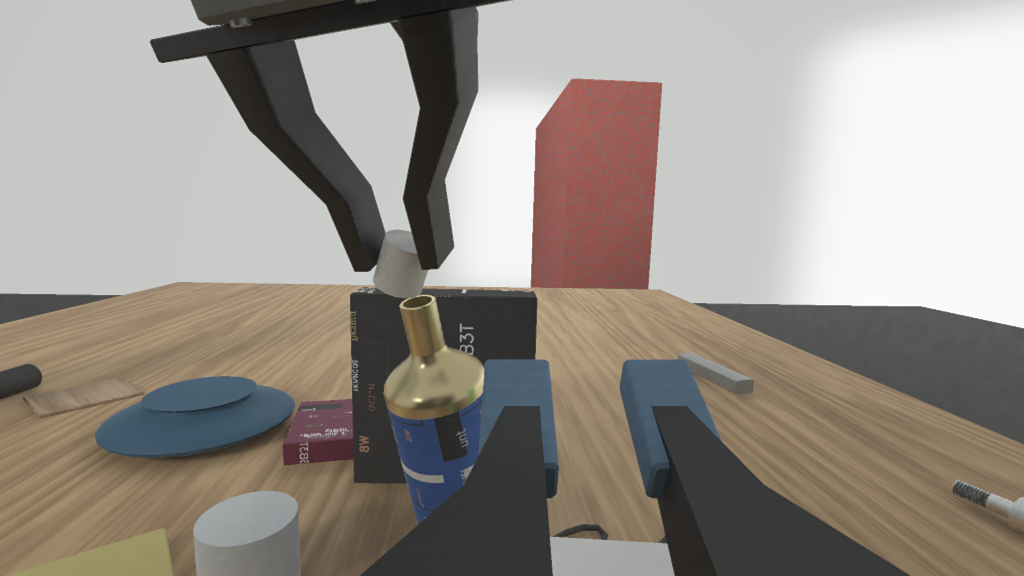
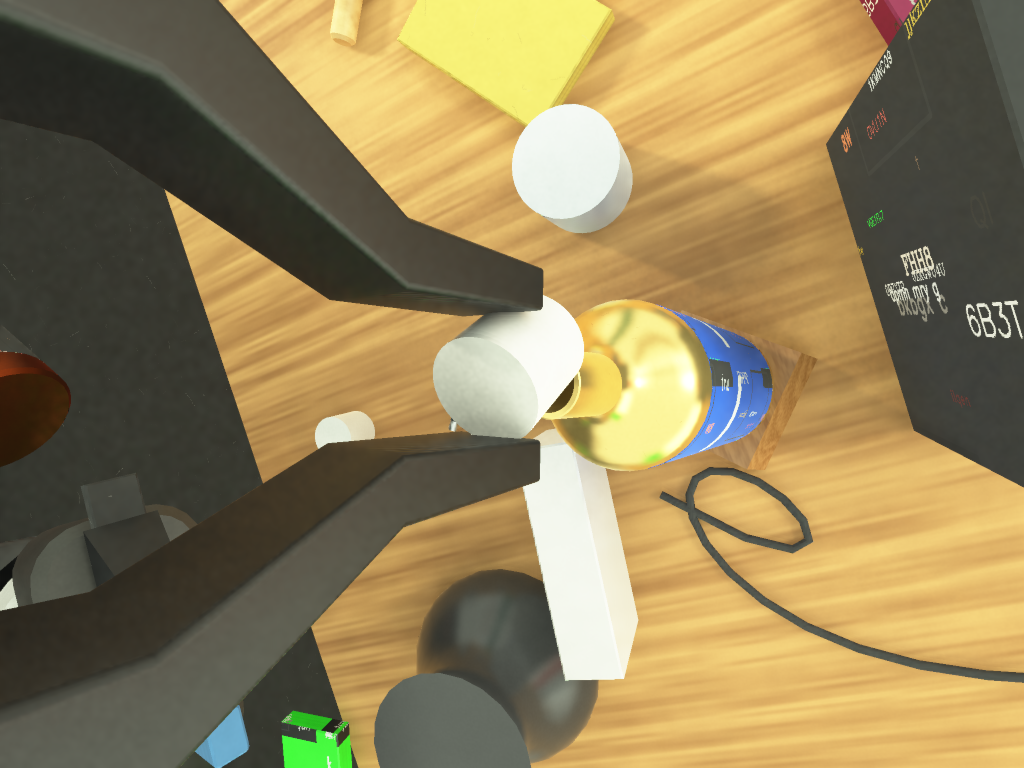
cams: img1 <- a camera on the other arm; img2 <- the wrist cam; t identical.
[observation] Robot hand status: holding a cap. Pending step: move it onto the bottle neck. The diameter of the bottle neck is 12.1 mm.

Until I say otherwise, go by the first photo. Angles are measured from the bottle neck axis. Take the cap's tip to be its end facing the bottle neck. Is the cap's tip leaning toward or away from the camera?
It's leaning away from the camera.

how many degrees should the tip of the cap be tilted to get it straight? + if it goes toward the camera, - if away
+13°

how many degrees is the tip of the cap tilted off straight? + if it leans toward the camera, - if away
-13°

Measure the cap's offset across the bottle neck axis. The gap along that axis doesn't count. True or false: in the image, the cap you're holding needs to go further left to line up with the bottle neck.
False

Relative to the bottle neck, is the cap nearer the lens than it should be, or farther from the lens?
Farther

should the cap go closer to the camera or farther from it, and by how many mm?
closer to the camera, 4.2 mm

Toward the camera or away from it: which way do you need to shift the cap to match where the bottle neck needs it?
Toward

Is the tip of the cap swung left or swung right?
It's swung left.
